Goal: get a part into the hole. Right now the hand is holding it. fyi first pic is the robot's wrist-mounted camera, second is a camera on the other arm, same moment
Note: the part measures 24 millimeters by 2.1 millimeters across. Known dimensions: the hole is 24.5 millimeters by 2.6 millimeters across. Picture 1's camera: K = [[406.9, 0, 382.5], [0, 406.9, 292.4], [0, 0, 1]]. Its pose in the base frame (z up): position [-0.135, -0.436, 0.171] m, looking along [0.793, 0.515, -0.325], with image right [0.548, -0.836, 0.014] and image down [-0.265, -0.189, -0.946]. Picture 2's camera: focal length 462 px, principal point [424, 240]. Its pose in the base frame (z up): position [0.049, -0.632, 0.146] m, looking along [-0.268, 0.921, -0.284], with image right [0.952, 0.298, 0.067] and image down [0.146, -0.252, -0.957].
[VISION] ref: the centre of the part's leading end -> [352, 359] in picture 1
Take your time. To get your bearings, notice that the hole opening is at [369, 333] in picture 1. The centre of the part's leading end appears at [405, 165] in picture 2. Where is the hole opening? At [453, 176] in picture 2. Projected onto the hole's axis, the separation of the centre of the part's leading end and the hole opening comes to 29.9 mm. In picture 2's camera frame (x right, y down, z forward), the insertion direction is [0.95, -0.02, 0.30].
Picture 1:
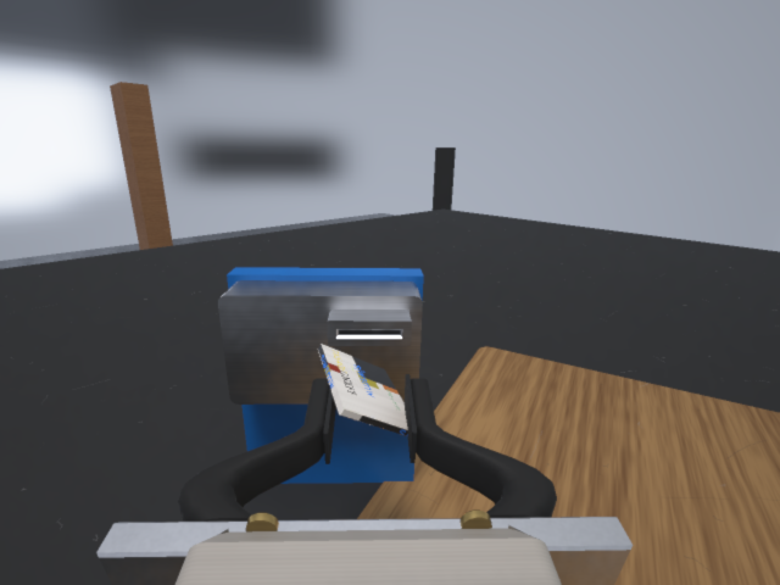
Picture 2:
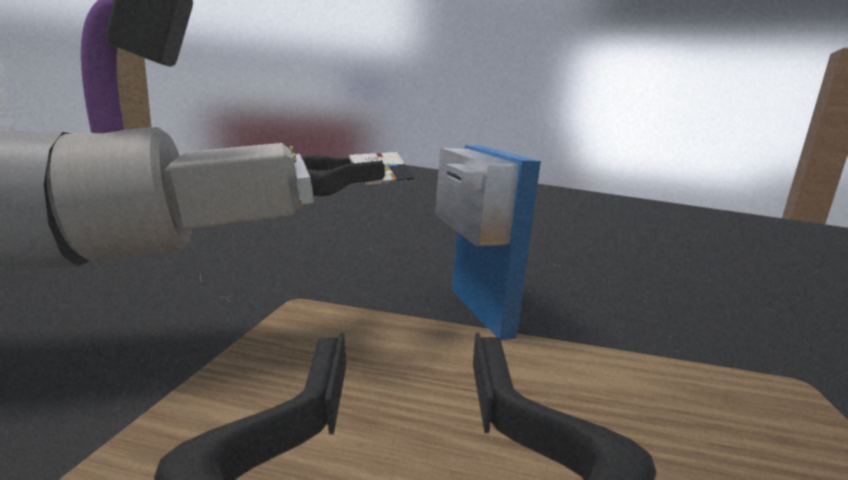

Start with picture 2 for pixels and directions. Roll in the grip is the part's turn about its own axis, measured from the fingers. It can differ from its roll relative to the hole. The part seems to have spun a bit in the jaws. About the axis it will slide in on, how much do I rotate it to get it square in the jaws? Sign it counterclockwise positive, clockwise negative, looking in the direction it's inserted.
31.8°
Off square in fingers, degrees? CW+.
+31.8°
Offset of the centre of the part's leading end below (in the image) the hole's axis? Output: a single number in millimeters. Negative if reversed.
-5.5
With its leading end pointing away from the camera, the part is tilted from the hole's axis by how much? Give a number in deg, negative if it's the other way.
+15.5
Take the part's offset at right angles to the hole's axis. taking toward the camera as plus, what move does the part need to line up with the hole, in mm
+4.5 mm
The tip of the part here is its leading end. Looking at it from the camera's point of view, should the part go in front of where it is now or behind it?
front
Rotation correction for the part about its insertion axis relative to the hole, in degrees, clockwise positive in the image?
-31.4
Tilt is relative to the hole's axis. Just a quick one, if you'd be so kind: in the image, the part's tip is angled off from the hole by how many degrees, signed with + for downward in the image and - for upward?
-5.3°
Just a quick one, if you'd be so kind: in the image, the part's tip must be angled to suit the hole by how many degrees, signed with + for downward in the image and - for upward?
+5.3°
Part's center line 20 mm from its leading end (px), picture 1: [369, 396]
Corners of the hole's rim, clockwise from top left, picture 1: [337, 330], [400, 330], [400, 336], [338, 336]
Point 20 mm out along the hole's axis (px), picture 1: [369, 358]
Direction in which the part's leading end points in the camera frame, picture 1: [-0.30, -0.36, 0.88]
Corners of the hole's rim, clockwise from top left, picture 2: [446, 170], [460, 177], [460, 181], [446, 174]
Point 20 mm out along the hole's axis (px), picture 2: [422, 175]
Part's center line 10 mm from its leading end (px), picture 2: [390, 167]
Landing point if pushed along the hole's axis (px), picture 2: [451, 167]
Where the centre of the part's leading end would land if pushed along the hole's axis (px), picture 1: [355, 322]
